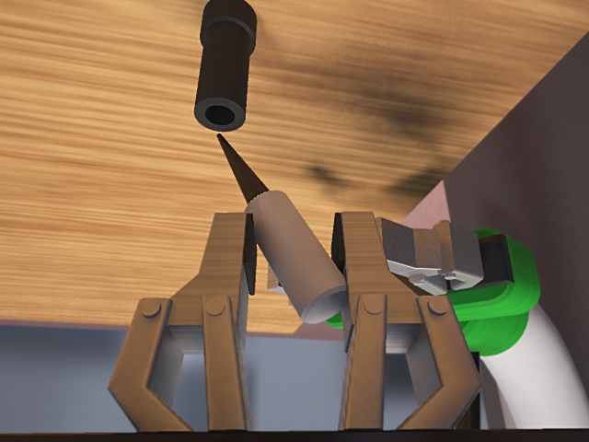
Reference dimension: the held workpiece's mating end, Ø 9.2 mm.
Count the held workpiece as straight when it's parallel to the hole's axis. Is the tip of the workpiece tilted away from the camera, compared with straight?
Yes
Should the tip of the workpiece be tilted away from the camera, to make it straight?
No
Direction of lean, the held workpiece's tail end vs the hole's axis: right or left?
right
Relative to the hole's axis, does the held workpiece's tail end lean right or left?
right
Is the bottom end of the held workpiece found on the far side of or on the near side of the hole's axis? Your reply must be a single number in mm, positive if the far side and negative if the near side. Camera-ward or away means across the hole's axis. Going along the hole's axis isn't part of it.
-0.2
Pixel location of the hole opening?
[219, 115]
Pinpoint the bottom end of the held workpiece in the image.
[218, 135]
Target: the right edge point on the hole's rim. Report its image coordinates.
[234, 117]
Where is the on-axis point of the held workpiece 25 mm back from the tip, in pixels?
[246, 179]
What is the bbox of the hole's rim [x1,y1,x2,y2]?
[204, 105, 234, 125]
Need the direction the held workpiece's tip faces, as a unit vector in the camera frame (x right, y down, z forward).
[-0.47, -0.69, 0.55]
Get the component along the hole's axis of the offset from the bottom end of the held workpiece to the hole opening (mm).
9.2
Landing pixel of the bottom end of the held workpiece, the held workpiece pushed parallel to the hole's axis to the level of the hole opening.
[220, 115]
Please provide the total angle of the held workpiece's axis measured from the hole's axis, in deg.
30.3
